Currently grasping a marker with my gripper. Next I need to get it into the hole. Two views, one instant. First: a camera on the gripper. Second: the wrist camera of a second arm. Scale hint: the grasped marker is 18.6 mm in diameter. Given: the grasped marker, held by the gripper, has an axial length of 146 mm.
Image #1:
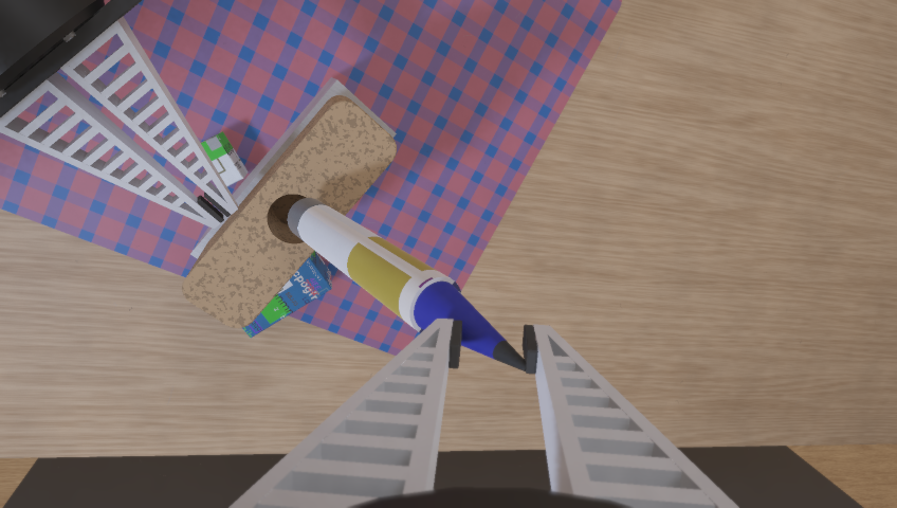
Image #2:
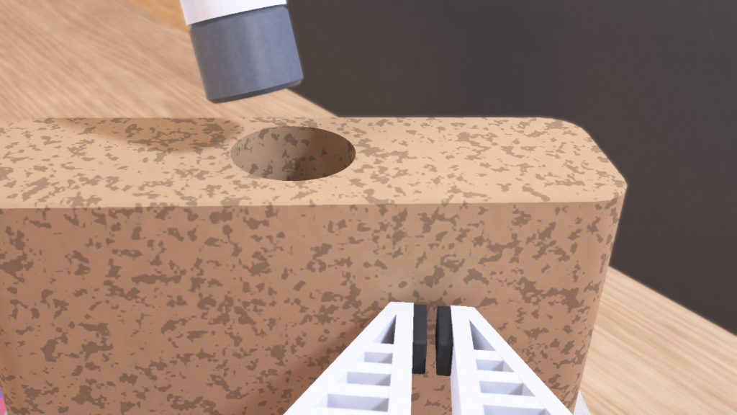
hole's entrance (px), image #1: (294, 219)
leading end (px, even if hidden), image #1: (307, 217)
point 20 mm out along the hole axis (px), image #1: (292, 231)
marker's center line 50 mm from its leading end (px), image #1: (355, 250)
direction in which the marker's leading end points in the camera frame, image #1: [-0.57, -0.30, 0.77]
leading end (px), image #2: (256, 93)
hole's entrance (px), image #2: (293, 151)
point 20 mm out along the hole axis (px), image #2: (292, 51)
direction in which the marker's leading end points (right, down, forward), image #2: [0.21, 0.95, 0.24]
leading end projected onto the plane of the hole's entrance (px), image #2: (258, 146)
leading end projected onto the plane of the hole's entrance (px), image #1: (307, 211)

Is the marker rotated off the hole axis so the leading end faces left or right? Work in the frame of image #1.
left

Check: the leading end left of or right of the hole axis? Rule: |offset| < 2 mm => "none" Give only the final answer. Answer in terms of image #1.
right

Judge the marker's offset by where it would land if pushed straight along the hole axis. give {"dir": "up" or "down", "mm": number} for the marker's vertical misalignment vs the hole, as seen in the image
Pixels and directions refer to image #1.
{"dir": "up", "mm": 3.4}

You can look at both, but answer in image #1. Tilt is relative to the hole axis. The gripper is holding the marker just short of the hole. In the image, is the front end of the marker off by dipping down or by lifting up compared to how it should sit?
up

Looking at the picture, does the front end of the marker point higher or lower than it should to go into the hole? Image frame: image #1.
higher
